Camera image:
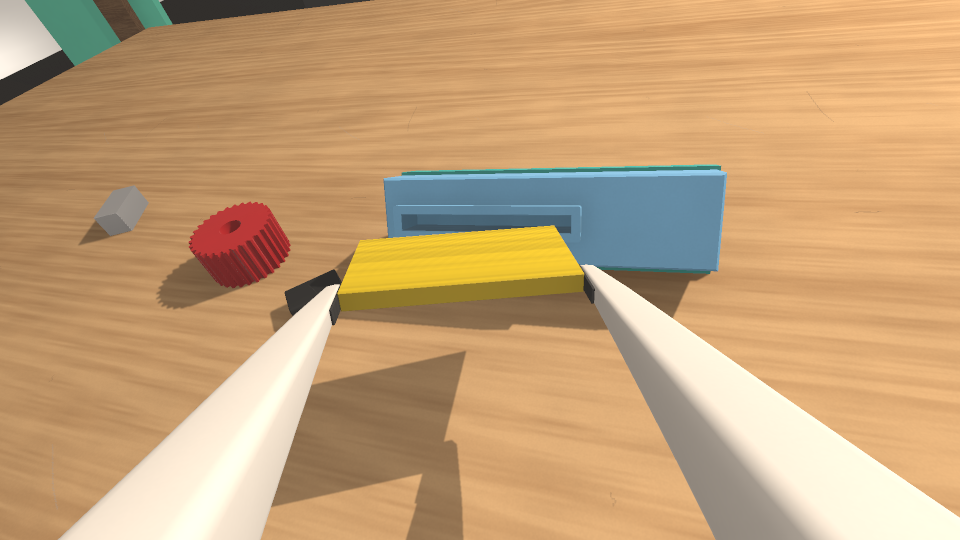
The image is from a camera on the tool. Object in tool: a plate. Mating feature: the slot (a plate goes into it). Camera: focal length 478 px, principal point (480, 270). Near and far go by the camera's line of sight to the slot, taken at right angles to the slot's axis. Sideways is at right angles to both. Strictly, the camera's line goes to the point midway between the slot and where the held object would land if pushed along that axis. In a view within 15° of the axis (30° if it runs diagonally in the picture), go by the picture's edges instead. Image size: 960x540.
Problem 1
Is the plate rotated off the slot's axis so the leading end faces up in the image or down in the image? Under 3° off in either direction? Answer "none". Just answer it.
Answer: Up
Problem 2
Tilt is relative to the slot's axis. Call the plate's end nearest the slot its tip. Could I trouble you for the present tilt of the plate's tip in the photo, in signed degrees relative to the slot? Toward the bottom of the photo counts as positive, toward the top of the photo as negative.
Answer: -19°
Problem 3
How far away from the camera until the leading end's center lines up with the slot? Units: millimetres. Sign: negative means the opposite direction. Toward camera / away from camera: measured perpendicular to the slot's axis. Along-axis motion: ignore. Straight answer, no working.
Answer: -3
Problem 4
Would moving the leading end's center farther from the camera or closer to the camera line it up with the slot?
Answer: Closer
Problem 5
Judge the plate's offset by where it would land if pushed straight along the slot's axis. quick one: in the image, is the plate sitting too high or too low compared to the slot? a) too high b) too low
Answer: b
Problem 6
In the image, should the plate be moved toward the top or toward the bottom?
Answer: Top
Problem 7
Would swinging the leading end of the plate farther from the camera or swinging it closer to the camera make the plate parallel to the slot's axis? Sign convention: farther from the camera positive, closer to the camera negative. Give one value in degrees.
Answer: -13
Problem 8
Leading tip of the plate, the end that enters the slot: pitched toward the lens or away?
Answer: Away
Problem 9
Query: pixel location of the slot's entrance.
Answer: (481, 223)
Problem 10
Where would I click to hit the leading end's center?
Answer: (458, 240)
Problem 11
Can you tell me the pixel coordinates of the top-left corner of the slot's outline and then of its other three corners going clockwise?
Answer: (400, 214), (571, 215), (570, 233), (402, 230)
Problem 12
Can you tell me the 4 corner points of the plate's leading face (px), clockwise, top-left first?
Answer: (360, 240), (554, 225), (553, 240), (362, 255)
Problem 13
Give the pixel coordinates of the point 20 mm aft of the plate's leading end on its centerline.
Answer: (460, 263)
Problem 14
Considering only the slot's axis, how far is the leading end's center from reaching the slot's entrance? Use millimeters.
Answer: 21 mm
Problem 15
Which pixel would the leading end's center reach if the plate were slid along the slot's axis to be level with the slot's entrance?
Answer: (476, 230)
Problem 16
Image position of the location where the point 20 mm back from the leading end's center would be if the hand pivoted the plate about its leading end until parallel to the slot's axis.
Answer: (437, 251)
